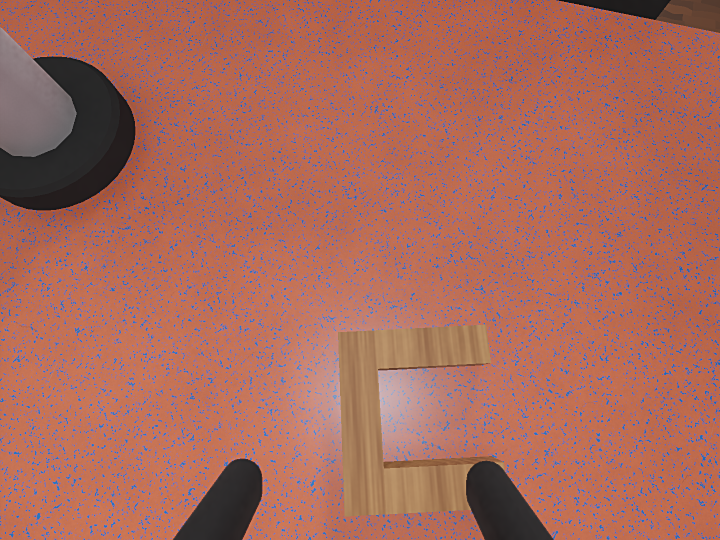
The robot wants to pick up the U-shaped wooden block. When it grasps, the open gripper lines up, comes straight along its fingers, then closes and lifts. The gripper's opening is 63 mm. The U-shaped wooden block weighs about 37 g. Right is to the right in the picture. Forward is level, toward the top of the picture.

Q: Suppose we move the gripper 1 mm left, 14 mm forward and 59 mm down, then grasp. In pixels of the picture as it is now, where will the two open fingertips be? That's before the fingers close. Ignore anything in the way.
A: (292, 422) and (430, 423)

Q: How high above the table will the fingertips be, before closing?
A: 15 mm

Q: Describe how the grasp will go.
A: It's held firmly, and lifts cleanly.
